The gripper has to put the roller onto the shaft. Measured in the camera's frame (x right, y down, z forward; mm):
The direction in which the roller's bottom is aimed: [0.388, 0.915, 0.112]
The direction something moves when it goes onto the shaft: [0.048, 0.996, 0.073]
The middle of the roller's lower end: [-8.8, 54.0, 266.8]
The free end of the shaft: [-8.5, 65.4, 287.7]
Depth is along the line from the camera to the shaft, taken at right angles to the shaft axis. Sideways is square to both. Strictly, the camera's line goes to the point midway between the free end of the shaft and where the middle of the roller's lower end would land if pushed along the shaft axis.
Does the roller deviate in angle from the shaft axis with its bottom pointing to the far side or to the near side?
far side

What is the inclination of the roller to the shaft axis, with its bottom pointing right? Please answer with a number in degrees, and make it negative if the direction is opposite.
20

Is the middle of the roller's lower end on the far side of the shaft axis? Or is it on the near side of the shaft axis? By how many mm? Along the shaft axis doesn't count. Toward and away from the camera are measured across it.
20 mm to the near side

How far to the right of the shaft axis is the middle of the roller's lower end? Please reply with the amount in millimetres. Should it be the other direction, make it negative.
-1
